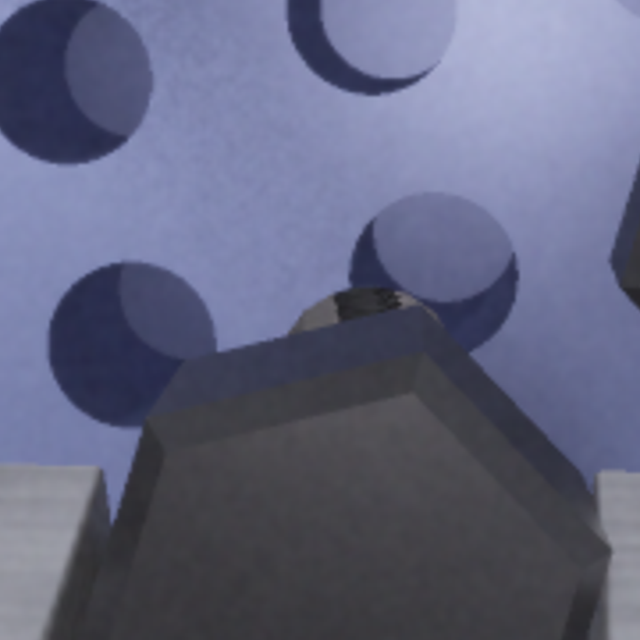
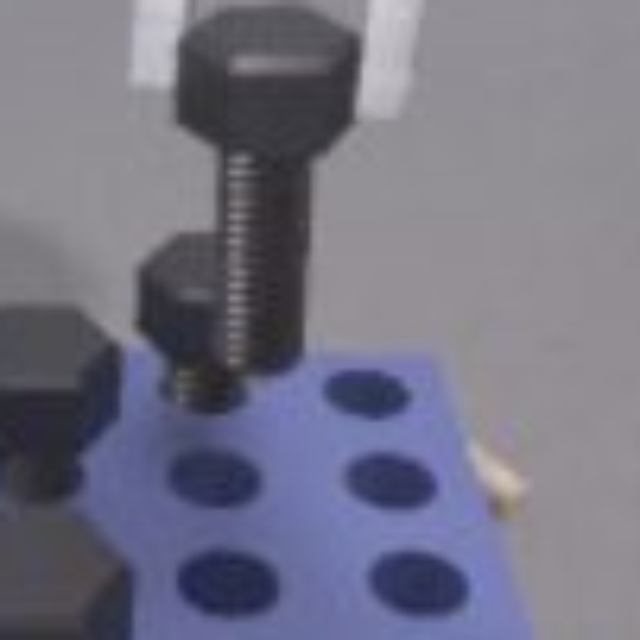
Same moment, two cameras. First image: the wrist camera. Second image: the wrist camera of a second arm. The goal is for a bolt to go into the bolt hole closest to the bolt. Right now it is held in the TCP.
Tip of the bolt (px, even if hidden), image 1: (367, 372)
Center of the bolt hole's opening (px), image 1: (433, 276)
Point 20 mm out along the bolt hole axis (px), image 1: (424, 315)
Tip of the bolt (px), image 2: (258, 355)
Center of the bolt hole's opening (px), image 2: (215, 478)
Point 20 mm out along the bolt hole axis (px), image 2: (225, 387)
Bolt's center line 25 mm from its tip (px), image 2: (263, 229)
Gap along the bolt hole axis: 2.5 cm
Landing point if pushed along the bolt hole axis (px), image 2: (244, 469)
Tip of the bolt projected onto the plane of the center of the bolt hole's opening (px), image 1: (388, 314)

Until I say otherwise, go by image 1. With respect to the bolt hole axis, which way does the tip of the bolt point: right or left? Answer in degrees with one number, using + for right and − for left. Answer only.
-4

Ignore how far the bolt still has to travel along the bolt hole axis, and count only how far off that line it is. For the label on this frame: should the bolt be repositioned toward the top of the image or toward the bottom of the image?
Top

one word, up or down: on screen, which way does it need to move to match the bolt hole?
up

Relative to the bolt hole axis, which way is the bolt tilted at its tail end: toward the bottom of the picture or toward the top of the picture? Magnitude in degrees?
1 deg up
